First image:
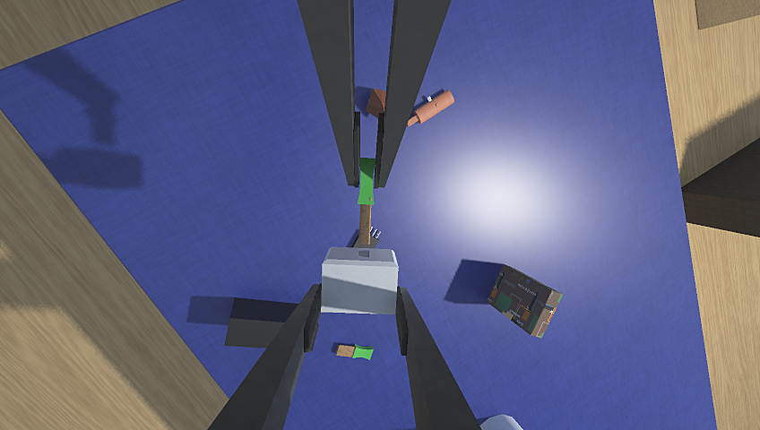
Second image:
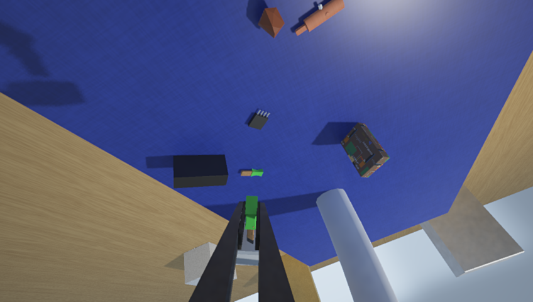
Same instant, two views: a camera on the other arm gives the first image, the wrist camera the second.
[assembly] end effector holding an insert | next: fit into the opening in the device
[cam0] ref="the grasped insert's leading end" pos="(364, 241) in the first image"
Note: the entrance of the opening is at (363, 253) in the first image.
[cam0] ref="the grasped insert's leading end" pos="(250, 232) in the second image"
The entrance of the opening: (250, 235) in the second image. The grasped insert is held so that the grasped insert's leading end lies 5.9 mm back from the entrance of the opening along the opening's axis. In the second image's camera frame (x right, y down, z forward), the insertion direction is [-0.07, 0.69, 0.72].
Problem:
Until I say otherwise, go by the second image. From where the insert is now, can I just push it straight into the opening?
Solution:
Yes. It's lined up and straight, so guide it straight in.
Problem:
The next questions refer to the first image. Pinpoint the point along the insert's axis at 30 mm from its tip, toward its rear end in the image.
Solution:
(366, 178)
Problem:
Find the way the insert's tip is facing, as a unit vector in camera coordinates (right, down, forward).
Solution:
[-0.05, 0.99, 0.16]
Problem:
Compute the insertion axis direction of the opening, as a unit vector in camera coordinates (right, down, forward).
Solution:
[-0.05, 0.99, 0.16]
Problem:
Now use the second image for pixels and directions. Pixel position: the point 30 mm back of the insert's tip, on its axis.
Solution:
(251, 212)
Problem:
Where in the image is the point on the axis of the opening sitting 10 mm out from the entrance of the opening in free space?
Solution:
(250, 229)
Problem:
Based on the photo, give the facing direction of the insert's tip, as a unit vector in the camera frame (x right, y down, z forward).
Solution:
[-0.06, 0.69, 0.72]
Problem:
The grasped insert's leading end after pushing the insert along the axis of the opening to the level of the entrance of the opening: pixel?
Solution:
(250, 235)
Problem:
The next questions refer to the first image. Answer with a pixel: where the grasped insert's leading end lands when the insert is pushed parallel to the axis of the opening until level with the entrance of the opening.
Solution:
(363, 253)
